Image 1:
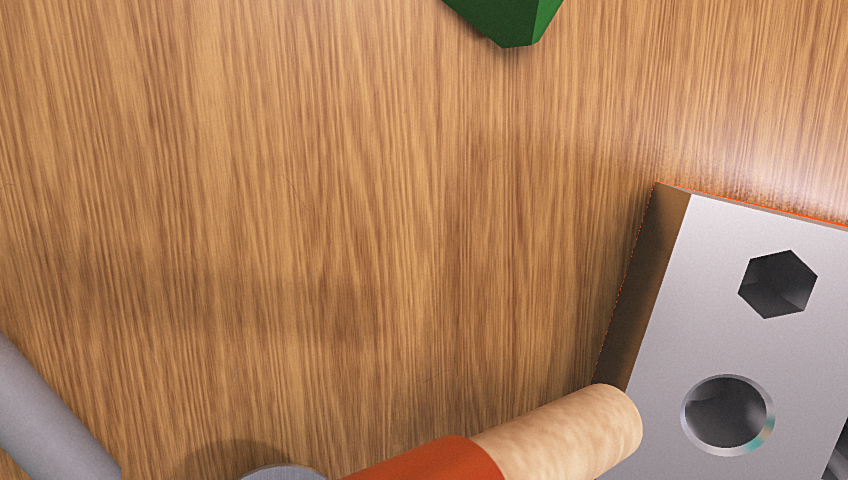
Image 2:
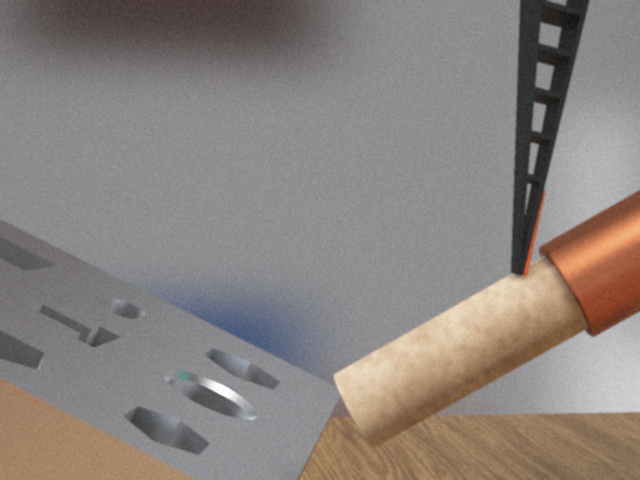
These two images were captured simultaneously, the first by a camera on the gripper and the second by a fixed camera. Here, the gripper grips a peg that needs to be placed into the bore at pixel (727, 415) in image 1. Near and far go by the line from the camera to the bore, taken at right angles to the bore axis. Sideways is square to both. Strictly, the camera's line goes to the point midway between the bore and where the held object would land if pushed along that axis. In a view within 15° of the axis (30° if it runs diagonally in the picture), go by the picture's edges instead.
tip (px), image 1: [606, 420]
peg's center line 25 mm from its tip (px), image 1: [566, 442]
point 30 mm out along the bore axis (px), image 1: [760, 464]
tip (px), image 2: [354, 410]
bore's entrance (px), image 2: [211, 394]
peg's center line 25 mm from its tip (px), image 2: [427, 369]
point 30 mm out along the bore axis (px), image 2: [254, 302]
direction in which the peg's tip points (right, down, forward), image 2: [-0.86, 0.50, 0.07]
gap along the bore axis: 12.8 mm
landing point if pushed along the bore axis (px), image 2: [336, 448]
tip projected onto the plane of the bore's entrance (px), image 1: [602, 403]
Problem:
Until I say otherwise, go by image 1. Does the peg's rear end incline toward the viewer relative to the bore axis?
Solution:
yes
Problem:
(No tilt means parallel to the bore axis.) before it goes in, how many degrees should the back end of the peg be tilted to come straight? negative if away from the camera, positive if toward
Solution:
-22°
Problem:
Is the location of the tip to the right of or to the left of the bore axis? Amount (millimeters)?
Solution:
left, 36.1 mm
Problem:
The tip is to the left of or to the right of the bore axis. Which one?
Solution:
left
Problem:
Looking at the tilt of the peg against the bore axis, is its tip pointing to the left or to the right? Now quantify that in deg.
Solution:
right, 28°
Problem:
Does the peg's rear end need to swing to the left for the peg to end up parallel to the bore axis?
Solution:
no
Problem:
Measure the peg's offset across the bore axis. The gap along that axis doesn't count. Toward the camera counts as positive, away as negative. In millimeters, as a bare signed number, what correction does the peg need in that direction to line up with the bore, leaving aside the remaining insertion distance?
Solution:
-18.9
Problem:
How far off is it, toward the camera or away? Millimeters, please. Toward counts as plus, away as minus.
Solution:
+18.9 mm
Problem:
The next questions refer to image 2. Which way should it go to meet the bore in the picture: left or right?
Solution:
Left
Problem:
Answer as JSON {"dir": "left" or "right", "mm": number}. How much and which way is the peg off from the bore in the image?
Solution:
{"dir": "right", "mm": 40.3}
